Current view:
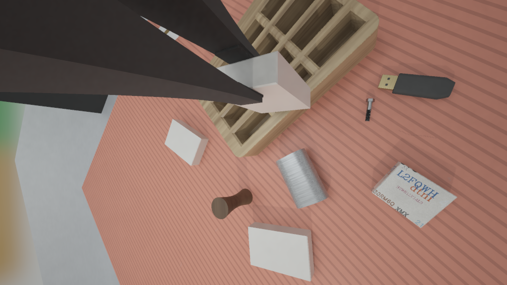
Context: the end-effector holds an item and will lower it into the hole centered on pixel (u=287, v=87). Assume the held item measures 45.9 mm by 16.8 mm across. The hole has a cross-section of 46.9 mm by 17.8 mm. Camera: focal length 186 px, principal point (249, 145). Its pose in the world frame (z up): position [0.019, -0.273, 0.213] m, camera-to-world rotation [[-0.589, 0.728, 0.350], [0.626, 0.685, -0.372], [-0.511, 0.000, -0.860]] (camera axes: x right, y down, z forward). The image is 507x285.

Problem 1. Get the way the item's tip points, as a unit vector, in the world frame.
[0.00, 0.00, -1.00]
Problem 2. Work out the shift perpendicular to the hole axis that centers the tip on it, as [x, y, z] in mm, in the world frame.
[-11.4, -15.3, 0.0]
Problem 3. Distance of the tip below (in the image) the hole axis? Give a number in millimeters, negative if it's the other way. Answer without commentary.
19
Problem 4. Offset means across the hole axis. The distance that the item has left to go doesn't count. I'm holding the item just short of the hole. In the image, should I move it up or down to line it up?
up
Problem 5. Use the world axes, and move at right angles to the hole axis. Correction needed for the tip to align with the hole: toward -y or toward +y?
-y
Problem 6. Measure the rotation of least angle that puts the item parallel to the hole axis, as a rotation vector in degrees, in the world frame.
[0, 0, 0]
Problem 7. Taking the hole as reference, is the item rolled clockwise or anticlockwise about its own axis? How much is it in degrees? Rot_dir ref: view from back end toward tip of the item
Clockwise, 40°
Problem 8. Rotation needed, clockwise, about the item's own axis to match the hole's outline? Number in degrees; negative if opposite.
-40
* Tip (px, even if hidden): (284, 101)
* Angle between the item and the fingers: 0°
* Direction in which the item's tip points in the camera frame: [0.51, 0.00, 0.86]
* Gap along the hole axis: 18 mm
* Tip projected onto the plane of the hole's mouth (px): (290, 105)
